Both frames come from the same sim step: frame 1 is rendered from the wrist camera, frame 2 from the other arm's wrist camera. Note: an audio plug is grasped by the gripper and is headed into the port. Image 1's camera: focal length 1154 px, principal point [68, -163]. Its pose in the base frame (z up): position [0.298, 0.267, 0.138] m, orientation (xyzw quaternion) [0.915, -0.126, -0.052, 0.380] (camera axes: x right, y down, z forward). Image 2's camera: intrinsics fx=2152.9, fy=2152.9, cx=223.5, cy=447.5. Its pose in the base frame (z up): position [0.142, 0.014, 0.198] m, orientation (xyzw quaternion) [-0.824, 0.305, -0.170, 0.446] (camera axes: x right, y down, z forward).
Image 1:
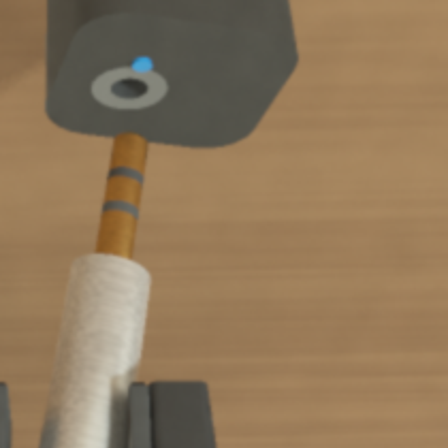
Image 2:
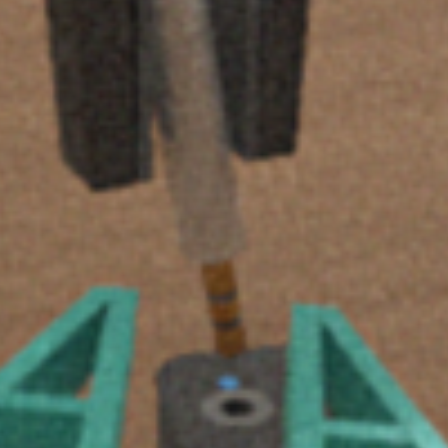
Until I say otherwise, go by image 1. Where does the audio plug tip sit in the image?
[131, 138]
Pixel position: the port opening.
[129, 88]
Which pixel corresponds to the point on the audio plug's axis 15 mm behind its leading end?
[109, 283]
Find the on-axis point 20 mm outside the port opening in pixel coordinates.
[137, 275]
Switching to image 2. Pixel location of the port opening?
[237, 407]
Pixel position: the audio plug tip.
[232, 352]
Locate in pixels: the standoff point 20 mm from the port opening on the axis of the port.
[239, 247]
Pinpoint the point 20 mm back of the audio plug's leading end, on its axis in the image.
[204, 196]
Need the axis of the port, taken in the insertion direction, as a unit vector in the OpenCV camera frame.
[-0.01, 0.84, 0.55]
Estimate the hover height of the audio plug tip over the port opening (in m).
0.007
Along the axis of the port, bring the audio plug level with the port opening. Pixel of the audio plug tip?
[232, 402]
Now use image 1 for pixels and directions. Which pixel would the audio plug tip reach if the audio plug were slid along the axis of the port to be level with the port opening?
[129, 81]
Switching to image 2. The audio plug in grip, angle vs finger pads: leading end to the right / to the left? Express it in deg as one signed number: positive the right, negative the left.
10
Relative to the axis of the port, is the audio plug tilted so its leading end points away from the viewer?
Yes
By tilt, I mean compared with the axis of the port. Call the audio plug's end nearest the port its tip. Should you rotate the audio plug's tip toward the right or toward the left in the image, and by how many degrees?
Toward the left, 9°
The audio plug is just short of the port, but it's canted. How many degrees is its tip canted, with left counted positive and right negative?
-9°
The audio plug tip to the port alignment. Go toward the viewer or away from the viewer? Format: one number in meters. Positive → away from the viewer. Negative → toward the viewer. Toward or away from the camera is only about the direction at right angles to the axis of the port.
-0.001
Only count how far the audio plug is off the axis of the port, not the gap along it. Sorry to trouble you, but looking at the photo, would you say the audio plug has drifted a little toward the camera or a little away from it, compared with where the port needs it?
away
